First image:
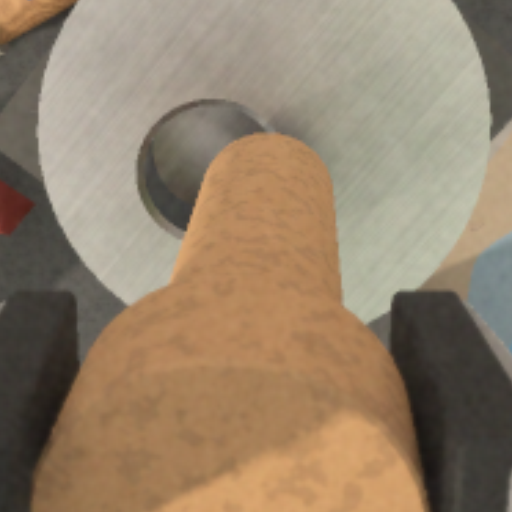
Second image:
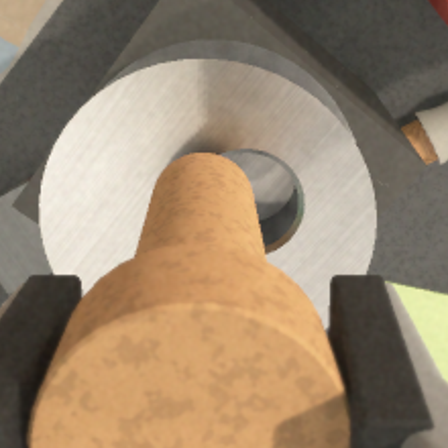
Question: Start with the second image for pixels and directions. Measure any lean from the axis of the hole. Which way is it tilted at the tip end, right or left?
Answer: left
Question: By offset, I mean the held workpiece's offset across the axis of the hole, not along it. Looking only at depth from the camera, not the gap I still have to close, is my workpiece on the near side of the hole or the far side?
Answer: It's on the near side.
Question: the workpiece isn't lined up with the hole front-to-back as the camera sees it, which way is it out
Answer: forward, toward the camera
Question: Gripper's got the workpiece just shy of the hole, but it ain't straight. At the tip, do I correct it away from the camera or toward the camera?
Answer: Toward
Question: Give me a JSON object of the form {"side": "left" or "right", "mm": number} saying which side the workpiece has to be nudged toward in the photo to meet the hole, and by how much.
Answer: {"side": "right", "mm": 10.7}
